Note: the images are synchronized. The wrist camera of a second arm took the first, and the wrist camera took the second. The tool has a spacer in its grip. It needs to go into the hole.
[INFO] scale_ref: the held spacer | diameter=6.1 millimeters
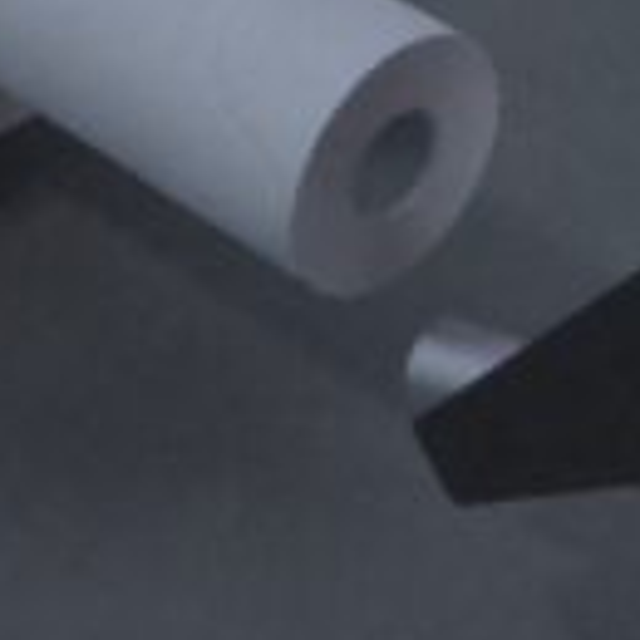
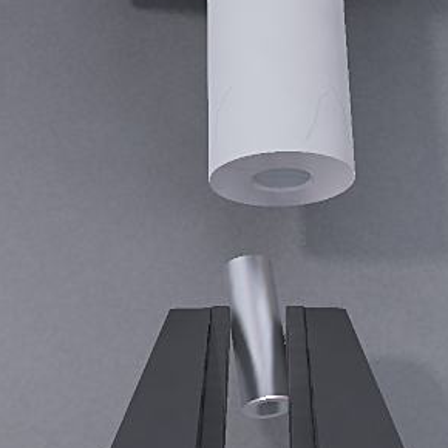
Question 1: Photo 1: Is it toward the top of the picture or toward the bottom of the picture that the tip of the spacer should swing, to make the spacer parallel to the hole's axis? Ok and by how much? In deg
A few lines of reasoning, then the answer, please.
Tip at (437, 366)
10 mm back along its center line: (580, 414)
If it were straight, that would be at (567, 450)
The difference has a component of 37.4 px toward the top of the picture
At about 17.63 px/mm, that's 37.4 / 17.63 = 2.1 mm
Its tail end leans asin(2.1 / 10) = 12° that way, so its tip points toward the bottom of the picture
Answer: up, 12°
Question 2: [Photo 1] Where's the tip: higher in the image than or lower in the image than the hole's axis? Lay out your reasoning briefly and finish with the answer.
Tip at (437, 366), hole at (396, 167)
Gap along the axis ≈ 8.1 mm
Pushed straight in, it lands at (338, 302)
Its miss has a component of 145.9 px toward the bottom of the picture
Scale that way ≈ 16.77 px/mm
Offset = 145.9 / 16.77 = 8.7 mm
Answer: lower
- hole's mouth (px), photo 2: (282, 180)
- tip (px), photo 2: (247, 267)
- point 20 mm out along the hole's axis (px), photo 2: (288, 346)
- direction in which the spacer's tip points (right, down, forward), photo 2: [-0.16, -0.79, 0.59]
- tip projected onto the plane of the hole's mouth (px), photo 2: (245, 205)
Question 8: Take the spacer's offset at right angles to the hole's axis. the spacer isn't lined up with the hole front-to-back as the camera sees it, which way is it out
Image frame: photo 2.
back, away from the camera
